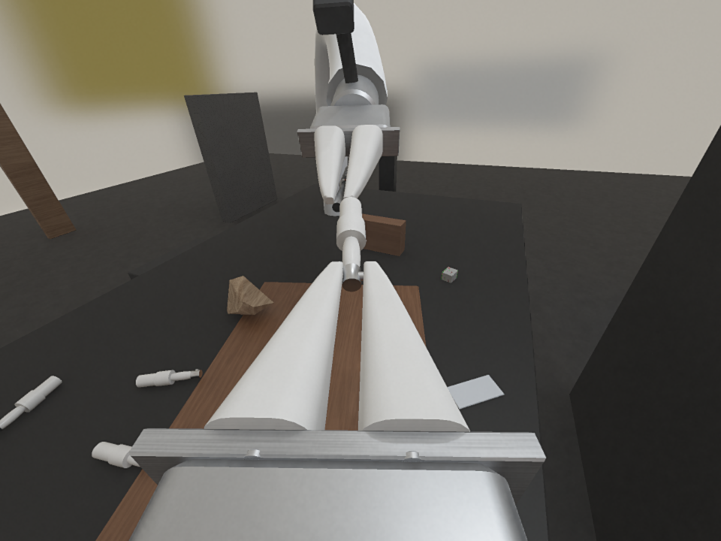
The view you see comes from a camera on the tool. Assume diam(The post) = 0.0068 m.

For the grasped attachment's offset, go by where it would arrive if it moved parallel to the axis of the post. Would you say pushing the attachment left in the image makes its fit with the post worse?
No
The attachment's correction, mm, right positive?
-8.1 mm
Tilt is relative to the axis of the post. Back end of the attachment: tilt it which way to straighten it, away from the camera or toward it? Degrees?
Toward the camera, 9°
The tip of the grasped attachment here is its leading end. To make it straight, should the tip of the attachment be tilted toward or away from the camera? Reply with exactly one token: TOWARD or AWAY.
AWAY
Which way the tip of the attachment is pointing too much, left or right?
It points too much to the left.
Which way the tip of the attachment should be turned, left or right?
It should be turned to the right.
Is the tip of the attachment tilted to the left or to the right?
The tip is tilted to the left.
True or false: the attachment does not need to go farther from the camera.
False
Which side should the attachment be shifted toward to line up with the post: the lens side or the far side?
the far side
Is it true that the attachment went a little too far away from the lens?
No
